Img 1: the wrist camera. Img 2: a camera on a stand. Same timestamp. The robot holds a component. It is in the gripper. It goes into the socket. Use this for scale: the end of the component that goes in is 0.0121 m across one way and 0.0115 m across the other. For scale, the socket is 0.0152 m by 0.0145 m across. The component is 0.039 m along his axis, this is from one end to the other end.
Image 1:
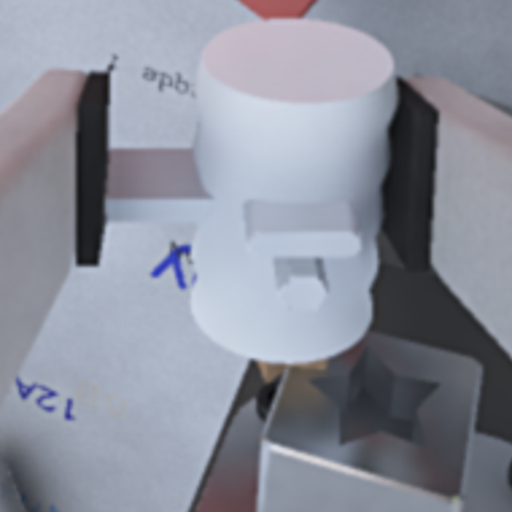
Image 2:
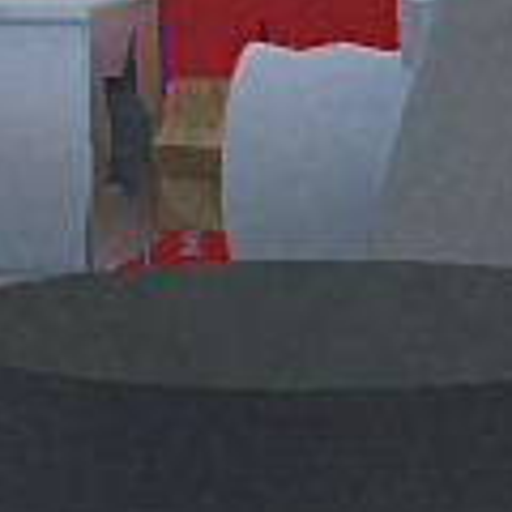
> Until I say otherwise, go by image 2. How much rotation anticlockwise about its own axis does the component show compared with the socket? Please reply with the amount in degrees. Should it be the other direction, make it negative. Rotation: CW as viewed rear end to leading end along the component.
21
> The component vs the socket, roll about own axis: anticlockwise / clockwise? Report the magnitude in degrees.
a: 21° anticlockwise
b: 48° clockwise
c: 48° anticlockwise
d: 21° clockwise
a
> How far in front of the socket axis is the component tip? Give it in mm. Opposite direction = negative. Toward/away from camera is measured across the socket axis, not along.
-12.6
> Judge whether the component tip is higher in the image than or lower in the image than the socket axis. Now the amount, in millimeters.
2.1 mm lower
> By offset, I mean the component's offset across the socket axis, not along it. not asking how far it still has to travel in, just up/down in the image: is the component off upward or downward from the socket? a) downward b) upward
a
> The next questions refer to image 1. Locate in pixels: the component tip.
(278, 345)
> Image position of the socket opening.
(376, 398)
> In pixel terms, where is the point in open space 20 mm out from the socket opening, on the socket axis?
(394, 259)
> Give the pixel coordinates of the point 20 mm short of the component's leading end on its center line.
(287, 210)
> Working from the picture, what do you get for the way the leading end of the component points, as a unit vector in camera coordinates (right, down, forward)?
[-0.01, 0.89, 0.46]
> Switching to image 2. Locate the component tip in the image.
(169, 157)
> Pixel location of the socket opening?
(126, 129)
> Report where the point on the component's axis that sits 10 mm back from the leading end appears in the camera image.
(291, 159)
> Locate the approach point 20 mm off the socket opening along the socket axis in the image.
(383, 133)
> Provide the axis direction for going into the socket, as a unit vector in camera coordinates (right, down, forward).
[-0.95, 0.01, 0.31]
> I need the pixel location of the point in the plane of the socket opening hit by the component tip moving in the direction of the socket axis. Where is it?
(167, 157)
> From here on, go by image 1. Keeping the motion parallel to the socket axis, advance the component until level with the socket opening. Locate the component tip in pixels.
(278, 346)
